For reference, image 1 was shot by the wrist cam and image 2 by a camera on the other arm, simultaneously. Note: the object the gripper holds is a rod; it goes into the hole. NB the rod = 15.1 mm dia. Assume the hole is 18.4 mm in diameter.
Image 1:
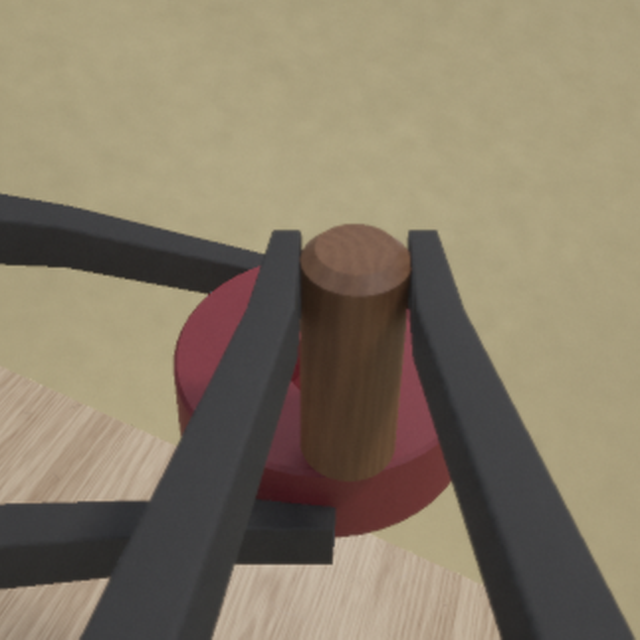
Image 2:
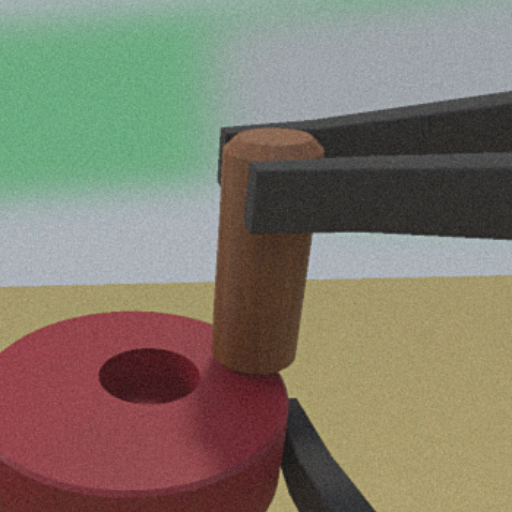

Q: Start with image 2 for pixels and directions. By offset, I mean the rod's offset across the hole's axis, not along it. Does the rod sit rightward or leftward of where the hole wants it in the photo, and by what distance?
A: Rightward, 18.5 mm

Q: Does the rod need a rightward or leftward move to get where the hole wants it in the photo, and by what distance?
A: Leftward, 18.5 mm

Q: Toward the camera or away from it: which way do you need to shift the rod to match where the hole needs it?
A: Toward

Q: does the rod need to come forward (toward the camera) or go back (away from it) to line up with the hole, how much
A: forward, 6.0 mm
